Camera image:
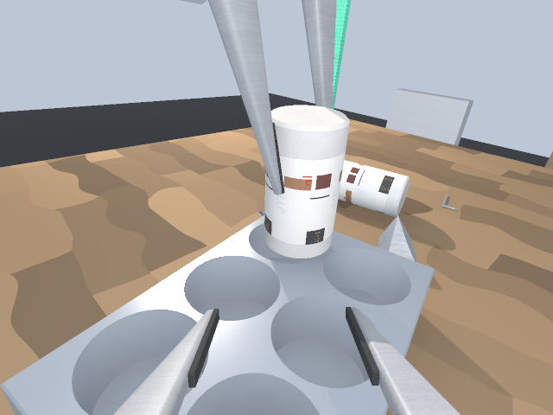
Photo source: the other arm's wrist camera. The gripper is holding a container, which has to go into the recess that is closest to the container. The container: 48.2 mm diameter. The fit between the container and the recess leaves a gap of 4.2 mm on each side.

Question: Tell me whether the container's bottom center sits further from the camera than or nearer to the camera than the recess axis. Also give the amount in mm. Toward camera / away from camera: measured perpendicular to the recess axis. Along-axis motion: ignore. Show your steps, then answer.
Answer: Bottom at [297, 238], recess at [286, 239]
Gap along the axis ≈ 4.4 mm
Pushed straight in, it lands at [296, 243]
Its miss has a component of 2.8 px nearer to the camera
Scale that way ≈ 0.75 px/mm
Offset = 2.8 / 0.75 = 3.7 mm
Final answer: 3.7 mm nearer
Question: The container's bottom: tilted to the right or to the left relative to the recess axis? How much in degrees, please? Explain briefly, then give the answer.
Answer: Bottom at [297, 238]
50 mm back along its center line: [302, 176]
If it were straight, that would be at [305, 174]
The difference has a component of 2.7 px to the left
At about 1.55 px/mm, that's 2.7 / 1.55 = 1.7 mm
Its back end leans asin(1.7 / 50) = 2° that way, so its bottom points to the right
Final answer: 2 degrees right
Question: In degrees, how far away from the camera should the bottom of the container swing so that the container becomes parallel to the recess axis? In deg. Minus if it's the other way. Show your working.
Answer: Bottom at [297, 238]
50 mm back along its center line: [302, 176]
If it were straight, that would be at [305, 174]
The difference has a component of 2.0 px nearer to the camera
At about 0.57 px/mm, that's 2.0 / 0.57 = 3.5 mm
Its back end leans asin(3.5 / 50) = 4° that way, so its bottom points further from the camera
Final answer: -4
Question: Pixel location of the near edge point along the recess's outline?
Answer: [283, 262]
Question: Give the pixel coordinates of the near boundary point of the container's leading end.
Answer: [295, 258]
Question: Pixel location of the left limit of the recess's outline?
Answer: [249, 235]
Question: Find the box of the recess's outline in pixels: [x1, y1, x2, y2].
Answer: [248, 220, 324, 263]
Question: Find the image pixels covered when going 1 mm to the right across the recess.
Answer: 1.3
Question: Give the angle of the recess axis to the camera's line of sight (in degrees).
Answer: 57
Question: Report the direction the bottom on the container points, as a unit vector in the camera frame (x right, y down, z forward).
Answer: [-0.04, 0.85, 0.52]
